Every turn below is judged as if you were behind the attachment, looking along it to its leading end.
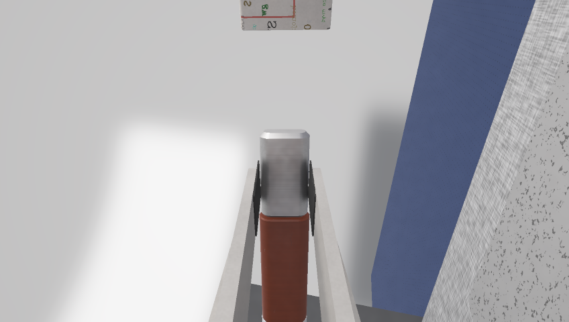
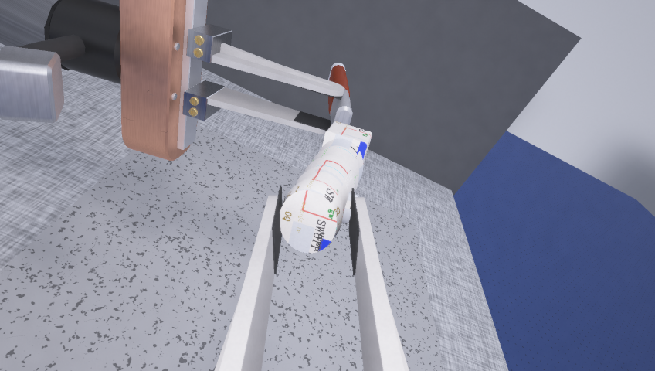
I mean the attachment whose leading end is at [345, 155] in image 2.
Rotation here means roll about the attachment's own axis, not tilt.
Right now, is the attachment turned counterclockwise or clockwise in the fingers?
Clockwise
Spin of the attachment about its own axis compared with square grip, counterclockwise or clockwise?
Clockwise
